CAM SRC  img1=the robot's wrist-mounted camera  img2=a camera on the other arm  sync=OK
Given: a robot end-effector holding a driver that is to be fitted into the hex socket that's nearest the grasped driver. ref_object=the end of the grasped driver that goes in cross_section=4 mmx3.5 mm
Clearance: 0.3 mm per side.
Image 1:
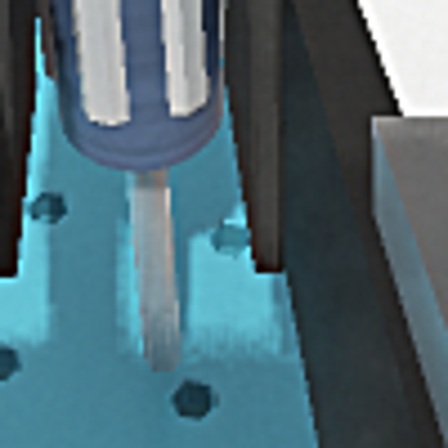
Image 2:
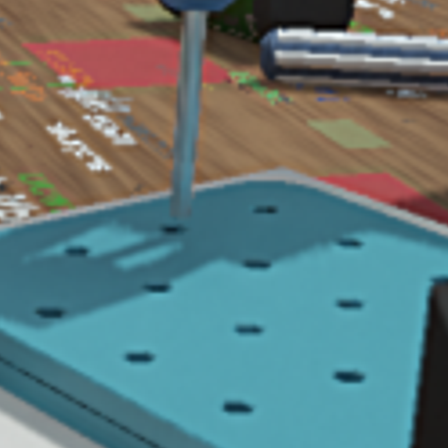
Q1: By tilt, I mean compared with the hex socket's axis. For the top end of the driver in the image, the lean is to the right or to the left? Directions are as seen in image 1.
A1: left
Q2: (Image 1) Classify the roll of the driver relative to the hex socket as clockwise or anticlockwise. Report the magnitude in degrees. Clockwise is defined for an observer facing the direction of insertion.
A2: Can't tell exactly from this view: somewhere between 6° anticlockwise and 37° anticlockwise. A closer look or another angle would help.
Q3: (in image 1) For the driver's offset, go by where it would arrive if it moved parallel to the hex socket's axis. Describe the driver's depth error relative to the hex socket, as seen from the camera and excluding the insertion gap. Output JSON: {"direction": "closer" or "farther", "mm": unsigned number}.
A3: {"direction": "farther", "mm": 2.4}
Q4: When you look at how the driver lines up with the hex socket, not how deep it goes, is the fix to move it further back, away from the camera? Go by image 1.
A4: No
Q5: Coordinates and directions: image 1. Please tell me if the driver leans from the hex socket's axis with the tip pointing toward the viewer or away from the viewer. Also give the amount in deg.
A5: 0°
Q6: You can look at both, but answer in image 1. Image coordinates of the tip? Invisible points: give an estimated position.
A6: (163, 358)
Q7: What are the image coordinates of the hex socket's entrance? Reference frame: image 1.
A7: (194, 398)
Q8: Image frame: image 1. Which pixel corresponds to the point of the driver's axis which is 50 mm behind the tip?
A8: (134, 25)
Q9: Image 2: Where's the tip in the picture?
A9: (180, 216)
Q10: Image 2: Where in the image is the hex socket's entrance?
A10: (173, 228)
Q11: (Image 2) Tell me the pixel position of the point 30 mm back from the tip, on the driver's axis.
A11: (192, 43)
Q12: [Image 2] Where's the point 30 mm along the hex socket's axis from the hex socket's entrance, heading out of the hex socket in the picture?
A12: (181, 57)
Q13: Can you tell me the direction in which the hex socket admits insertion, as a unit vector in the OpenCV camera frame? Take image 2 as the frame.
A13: [-0.02, 0.95, 0.31]
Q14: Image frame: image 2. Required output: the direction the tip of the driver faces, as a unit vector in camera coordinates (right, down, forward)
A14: [-0.04, 0.94, 0.34]
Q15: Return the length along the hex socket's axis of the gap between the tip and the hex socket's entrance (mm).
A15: 3.5 mm
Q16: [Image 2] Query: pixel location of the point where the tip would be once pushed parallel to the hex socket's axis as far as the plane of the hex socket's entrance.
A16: (179, 235)
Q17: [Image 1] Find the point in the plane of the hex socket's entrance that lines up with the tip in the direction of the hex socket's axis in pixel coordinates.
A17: (164, 378)
